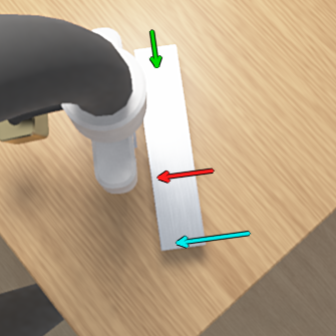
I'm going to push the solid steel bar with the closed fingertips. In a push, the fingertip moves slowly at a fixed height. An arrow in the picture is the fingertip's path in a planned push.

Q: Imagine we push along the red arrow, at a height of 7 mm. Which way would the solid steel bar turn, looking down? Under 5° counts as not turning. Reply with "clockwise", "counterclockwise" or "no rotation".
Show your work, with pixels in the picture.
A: The push goes from [211, 170] to [159, 177].
In the picture, it goes mostly left.
The center of mass is at [168, 145].
The push's line passes below the center of mass.
Pushing left, below the center of mass, turns it clockwise.
Answer: clockwise
